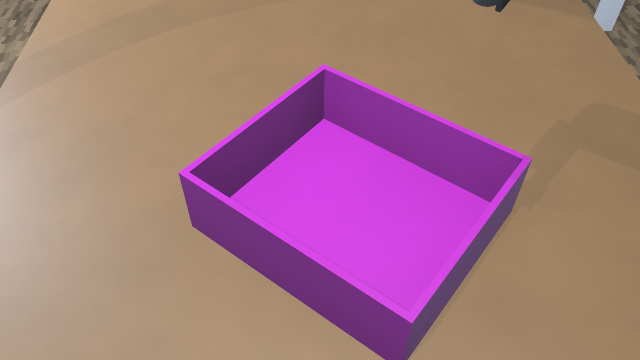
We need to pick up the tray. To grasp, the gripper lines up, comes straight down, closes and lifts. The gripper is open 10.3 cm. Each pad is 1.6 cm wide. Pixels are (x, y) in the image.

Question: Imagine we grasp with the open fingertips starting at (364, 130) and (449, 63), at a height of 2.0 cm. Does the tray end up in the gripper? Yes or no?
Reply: Yes
